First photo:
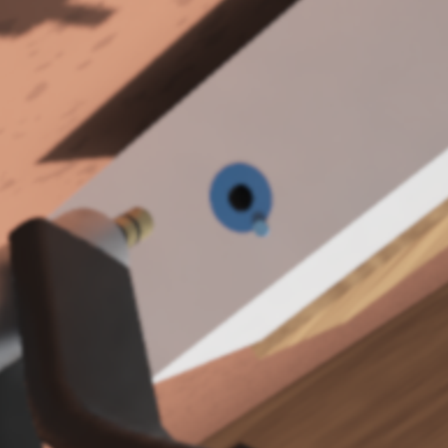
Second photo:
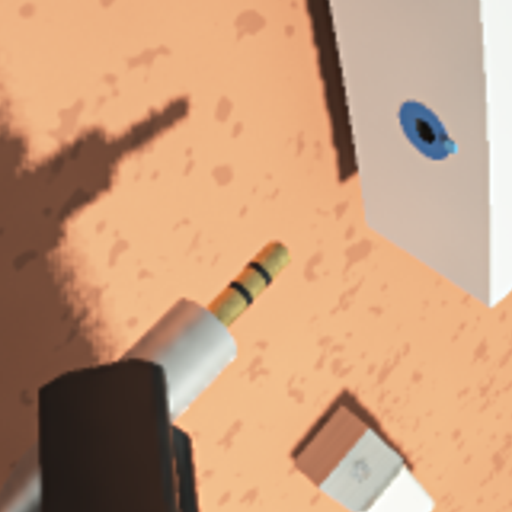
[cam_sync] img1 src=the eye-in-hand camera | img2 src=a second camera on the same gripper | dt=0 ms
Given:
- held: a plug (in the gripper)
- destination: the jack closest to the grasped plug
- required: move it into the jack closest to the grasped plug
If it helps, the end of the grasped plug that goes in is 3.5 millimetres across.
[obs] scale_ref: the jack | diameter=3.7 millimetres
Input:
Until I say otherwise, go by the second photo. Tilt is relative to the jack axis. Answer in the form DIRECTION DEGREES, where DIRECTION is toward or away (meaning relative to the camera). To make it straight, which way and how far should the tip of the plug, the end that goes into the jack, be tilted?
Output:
toward 5
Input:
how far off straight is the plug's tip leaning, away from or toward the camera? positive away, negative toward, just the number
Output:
+5°
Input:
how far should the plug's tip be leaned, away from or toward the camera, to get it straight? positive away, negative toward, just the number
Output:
-5°
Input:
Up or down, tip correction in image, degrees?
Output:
Down 8°
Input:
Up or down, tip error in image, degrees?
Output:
Up 8°
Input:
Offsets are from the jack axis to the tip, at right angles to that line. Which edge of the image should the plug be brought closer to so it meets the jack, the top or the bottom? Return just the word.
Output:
top
